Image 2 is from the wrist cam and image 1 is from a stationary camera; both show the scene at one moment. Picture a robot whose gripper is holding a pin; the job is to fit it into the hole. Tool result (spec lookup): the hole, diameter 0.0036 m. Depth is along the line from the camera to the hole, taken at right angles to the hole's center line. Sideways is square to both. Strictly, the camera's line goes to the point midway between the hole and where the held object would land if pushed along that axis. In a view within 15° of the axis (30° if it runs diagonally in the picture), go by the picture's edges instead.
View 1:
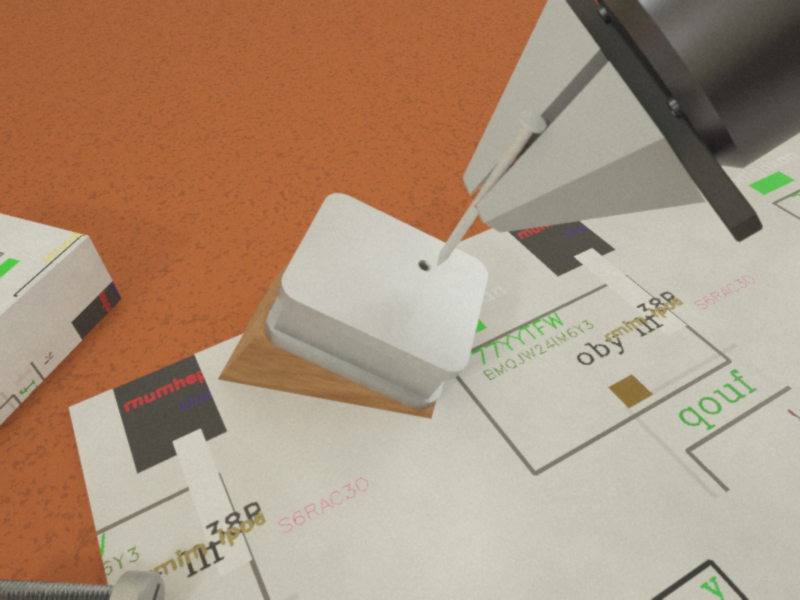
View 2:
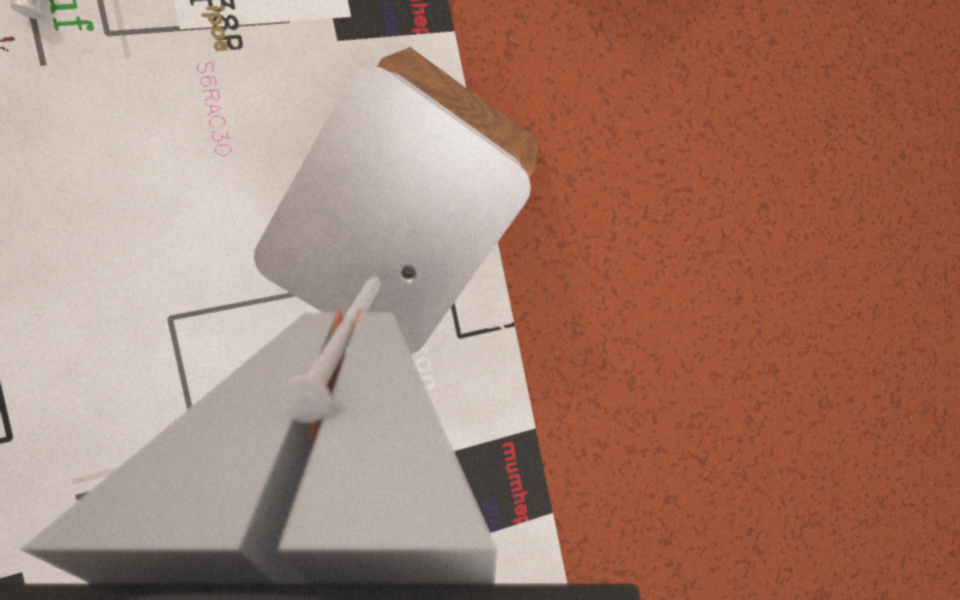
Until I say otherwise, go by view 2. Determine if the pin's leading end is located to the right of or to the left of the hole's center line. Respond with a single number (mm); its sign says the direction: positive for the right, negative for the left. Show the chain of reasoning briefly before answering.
Tip at (377, 277), hole at (407, 273)
Gap along the axis ≈ 8.2 mm
Pushed straight in, it lands at (383, 268)
Its miss has a component of 24.4 px to the left
Scale that way ≈ 3.95 px/mm
Offset = 24.4 / 3.95 = 6.2 mm
=> -6.2
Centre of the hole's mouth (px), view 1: (424, 265)
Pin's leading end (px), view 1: (437, 265)
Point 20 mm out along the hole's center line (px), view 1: (450, 225)
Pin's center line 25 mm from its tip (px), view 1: (473, 210)
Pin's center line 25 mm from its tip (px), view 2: (354, 315)
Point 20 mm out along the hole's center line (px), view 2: (396, 300)
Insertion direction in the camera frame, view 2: [0.00, -0.34, 0.94]
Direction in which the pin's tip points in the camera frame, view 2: [0.00, -0.34, 0.94]
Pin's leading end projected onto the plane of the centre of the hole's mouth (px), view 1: (426, 281)
